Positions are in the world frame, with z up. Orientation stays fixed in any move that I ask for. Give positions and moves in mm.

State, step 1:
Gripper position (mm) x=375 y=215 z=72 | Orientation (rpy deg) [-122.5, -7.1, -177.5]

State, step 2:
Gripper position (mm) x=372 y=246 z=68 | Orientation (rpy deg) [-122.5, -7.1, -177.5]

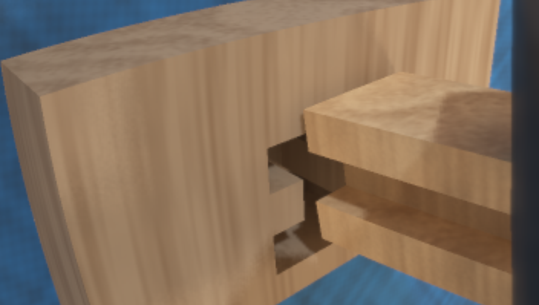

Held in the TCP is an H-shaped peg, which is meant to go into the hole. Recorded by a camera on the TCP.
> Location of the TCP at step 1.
x=375 y=215 z=72
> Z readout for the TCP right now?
68 mm
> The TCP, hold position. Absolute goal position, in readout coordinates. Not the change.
x=372 y=246 z=68
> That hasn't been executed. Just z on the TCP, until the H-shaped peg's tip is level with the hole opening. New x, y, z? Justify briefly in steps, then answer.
Now at x=372 y=246 z=68
Move by x=0 y=0 z=-2
x: 372 + 0 = 372
y: 246 + 0 = 246
z: 68 - 2 = 66
Answer: x=372 y=246 z=66
